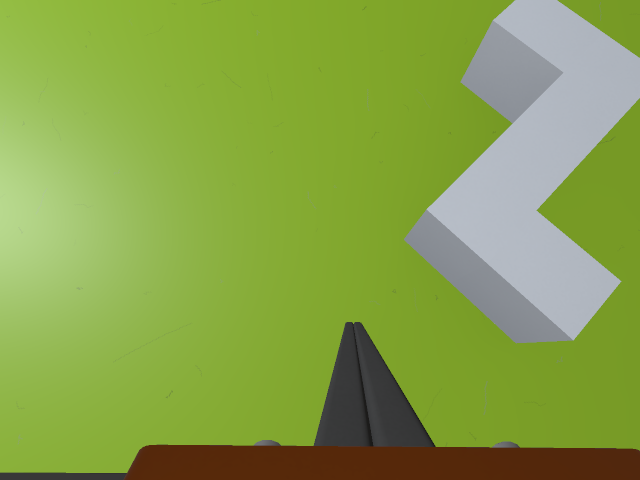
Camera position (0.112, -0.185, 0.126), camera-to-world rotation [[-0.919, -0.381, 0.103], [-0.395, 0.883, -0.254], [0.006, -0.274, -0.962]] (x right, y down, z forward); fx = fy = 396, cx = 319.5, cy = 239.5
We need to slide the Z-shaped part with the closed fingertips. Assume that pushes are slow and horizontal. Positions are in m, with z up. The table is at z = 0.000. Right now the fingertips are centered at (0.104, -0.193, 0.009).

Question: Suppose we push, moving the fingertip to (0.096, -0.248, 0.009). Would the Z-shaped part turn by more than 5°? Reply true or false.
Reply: true

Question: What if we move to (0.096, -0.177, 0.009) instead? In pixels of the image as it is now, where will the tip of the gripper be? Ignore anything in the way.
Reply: (357, 405)

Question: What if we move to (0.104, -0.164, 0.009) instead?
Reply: (312, 437)
